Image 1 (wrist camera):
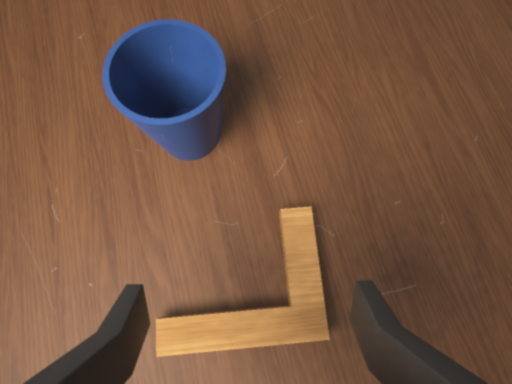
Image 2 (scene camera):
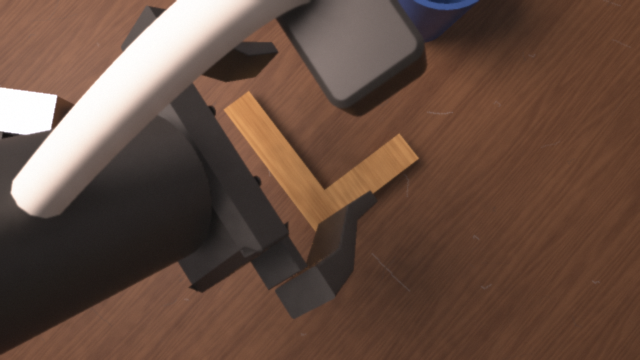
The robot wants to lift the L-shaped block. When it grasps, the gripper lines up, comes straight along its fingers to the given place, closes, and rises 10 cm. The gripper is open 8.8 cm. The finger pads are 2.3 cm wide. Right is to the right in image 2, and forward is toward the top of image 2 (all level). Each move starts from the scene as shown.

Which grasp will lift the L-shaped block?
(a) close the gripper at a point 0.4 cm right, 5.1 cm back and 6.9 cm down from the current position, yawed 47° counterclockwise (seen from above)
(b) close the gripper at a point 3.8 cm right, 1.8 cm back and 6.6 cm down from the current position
(b)
